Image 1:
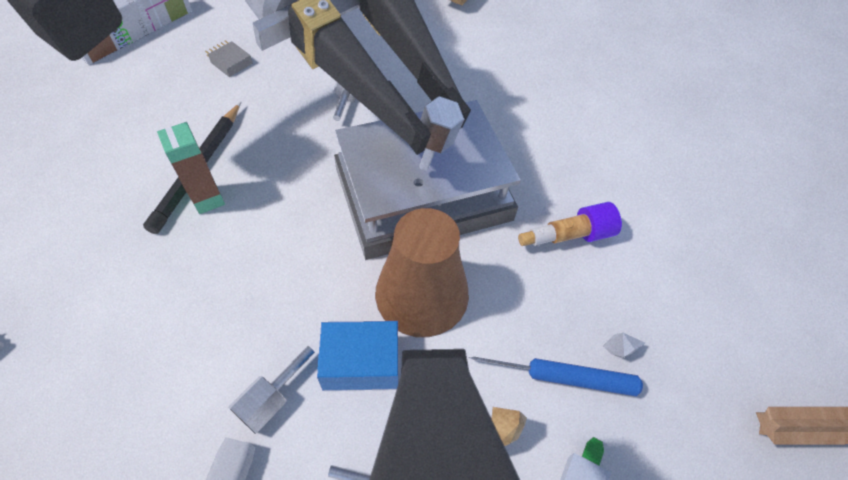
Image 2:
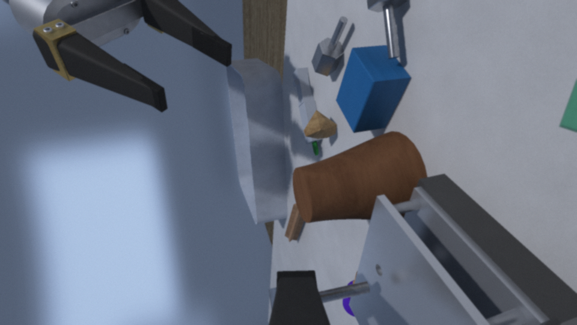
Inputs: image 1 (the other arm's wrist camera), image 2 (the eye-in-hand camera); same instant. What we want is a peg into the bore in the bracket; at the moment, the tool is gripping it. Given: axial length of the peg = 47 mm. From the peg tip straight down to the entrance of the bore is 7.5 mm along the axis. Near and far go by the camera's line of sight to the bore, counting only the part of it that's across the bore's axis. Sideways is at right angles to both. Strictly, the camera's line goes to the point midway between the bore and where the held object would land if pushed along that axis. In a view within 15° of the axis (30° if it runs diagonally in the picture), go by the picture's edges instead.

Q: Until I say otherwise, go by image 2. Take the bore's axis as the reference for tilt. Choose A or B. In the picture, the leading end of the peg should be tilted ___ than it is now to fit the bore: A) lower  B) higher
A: B
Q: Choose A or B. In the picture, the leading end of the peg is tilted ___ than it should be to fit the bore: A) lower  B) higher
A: A
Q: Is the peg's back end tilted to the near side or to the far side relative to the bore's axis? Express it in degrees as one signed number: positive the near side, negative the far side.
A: -11
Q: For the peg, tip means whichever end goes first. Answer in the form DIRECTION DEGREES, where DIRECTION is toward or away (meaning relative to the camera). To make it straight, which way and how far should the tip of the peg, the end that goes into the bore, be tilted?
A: away 11
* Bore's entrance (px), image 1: x=418, y=182
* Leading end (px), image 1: x=424, y=166
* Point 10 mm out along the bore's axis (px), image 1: x=419, y=171
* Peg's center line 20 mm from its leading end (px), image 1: x=432, y=145
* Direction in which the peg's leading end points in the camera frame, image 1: [-0.21, 0.44, 0.87]
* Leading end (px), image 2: x=367, y=286
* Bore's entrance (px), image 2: x=378, y=270
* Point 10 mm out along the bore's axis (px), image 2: x=360, y=275
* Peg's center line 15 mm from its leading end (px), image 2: x=337, y=293
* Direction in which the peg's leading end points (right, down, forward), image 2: [0.98, -0.19, 0.07]
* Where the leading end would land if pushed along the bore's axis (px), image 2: x=381, y=282
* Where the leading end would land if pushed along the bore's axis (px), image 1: x=423, y=175
